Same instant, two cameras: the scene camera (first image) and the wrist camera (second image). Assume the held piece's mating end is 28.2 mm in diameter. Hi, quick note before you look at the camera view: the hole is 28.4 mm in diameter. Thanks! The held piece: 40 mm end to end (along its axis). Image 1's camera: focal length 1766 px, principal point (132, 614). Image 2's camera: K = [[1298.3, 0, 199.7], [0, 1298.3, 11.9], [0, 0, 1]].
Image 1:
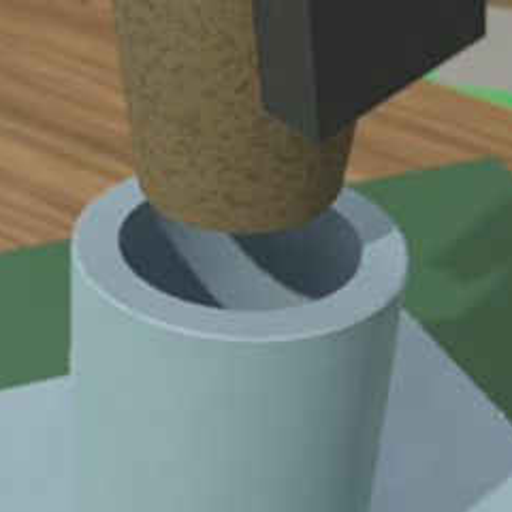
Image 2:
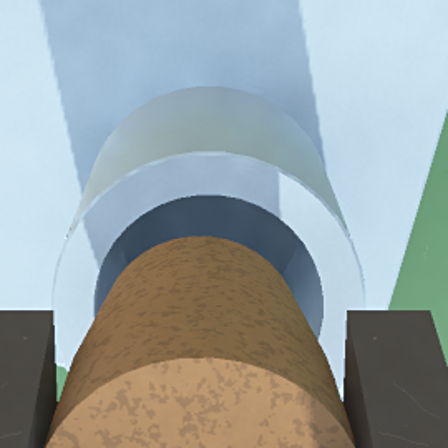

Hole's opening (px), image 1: (240, 242)
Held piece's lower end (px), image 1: (240, 175)
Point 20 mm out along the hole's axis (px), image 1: (253, 81)
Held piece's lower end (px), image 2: (200, 330)
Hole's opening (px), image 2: (208, 307)
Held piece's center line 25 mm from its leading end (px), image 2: (200, 436)
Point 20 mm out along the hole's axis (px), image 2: (208, 369)
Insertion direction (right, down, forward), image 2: [0.01, -0.11, 0.99]
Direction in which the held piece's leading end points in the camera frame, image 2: [0.00, -0.17, 0.99]
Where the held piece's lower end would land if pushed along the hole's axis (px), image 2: (200, 307)
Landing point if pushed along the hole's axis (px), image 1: (235, 239)

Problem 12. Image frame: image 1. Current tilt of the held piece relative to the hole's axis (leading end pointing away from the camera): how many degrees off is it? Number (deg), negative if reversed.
3

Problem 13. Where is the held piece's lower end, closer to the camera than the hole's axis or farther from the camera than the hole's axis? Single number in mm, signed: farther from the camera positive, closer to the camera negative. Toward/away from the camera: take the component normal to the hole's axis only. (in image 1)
1

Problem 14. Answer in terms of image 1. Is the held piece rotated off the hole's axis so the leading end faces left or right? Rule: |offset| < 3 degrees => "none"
none

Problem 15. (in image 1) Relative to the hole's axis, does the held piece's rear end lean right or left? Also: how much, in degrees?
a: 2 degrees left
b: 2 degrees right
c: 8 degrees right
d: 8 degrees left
a
